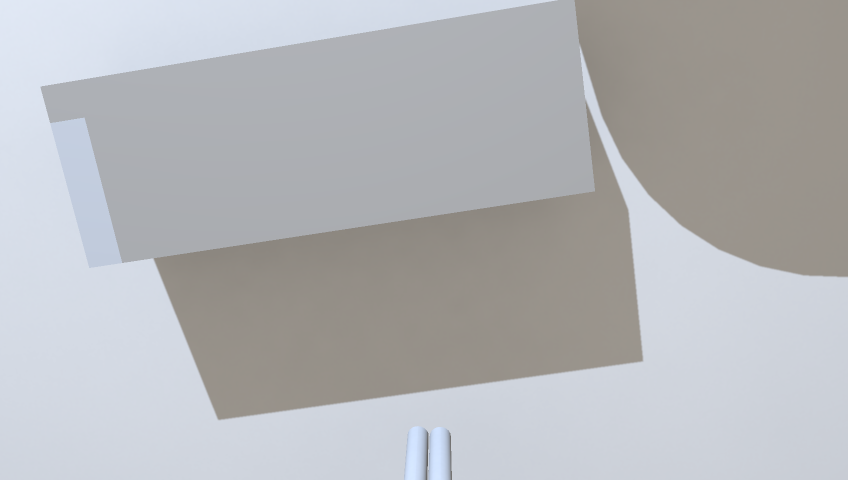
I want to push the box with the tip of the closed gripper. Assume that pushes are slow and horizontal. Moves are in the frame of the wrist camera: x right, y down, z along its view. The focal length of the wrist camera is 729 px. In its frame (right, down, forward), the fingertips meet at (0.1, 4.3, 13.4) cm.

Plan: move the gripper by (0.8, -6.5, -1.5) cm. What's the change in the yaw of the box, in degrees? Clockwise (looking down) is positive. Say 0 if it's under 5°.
-31

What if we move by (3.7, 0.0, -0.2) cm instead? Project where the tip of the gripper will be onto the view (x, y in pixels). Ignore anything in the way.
(629, 473)
